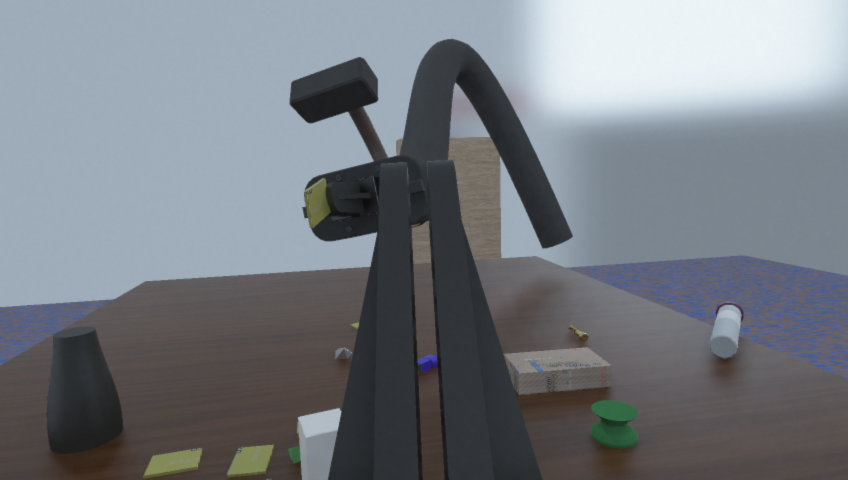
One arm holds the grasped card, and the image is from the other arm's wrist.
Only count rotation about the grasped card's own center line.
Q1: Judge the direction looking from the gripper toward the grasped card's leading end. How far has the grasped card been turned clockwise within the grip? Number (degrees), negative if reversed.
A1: -12
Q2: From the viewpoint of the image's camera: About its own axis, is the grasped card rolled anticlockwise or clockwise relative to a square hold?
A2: clockwise
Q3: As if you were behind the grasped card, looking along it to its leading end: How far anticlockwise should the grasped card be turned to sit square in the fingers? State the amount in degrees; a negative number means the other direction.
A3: -12
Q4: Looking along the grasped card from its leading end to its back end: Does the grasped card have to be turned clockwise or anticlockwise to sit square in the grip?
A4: anticlockwise
